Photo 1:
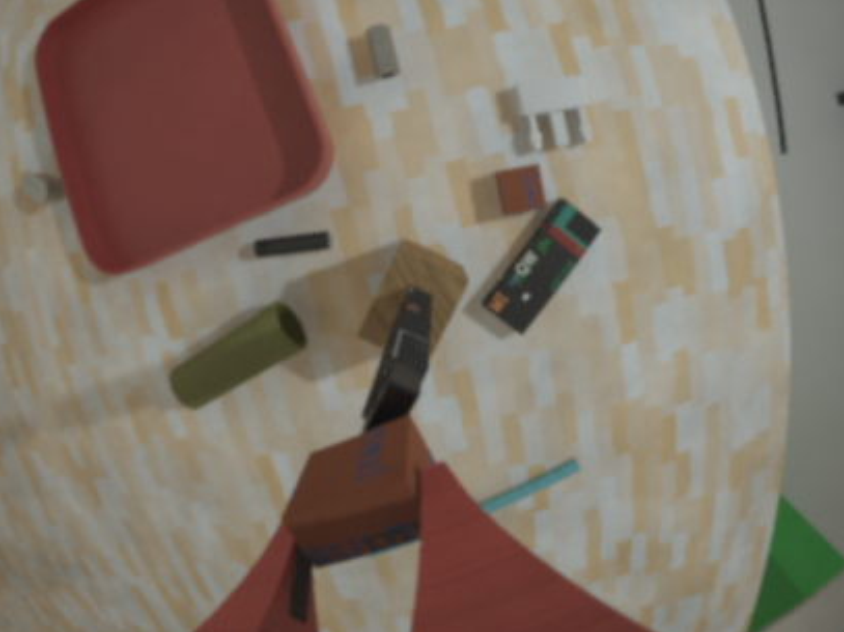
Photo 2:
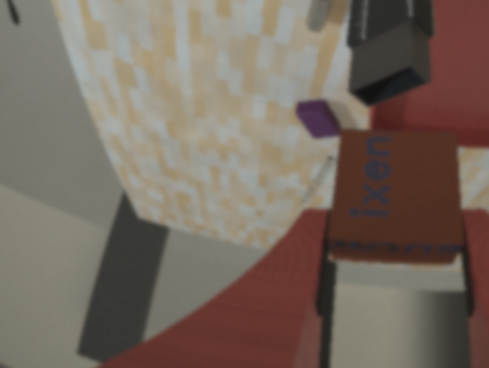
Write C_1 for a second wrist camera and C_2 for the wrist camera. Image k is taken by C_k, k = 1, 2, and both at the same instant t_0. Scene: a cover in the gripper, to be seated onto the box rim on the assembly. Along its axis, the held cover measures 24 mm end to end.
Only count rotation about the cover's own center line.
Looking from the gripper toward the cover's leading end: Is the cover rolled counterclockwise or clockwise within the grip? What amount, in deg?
3.3° clockwise

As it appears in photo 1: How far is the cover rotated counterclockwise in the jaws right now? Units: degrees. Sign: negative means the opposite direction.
-3.3

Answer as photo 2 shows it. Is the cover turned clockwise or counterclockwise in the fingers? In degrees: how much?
3.3° clockwise
